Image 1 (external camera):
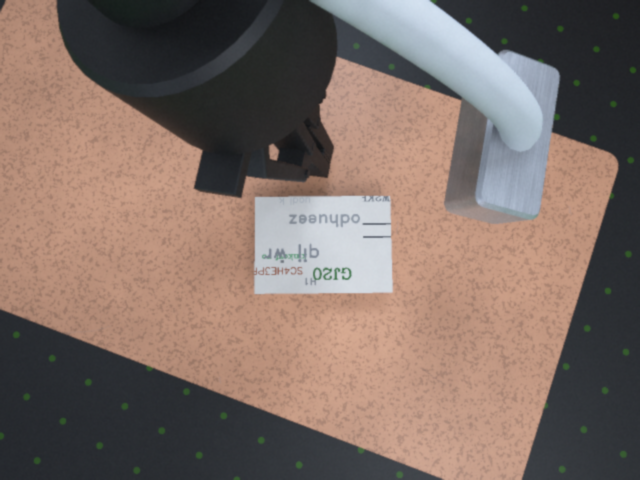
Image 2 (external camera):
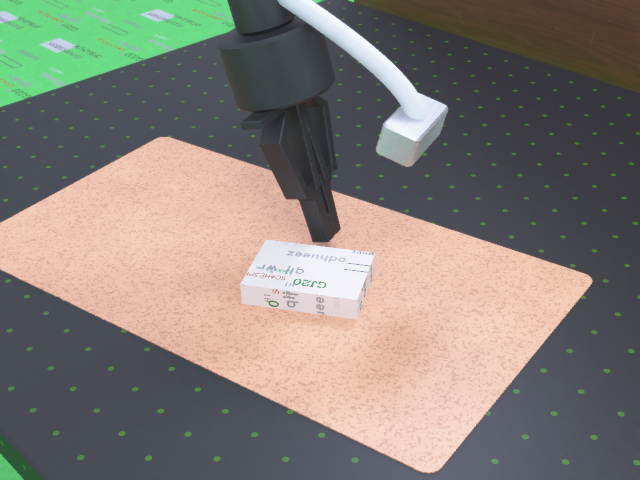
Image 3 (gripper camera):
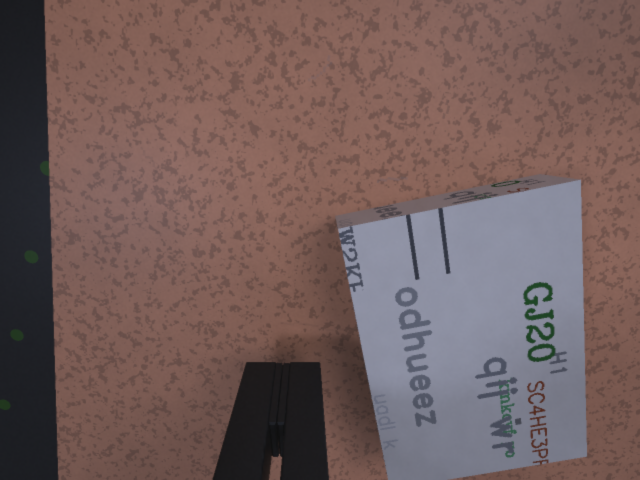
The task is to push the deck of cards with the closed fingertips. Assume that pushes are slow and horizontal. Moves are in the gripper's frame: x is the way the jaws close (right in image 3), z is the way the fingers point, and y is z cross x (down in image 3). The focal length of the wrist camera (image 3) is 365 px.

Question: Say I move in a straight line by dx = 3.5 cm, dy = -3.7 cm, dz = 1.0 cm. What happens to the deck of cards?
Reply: It slides, and turns clockwise by about 30° (seen from above).

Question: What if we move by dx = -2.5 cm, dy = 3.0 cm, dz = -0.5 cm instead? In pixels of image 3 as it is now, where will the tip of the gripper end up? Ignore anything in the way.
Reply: (210, 455)
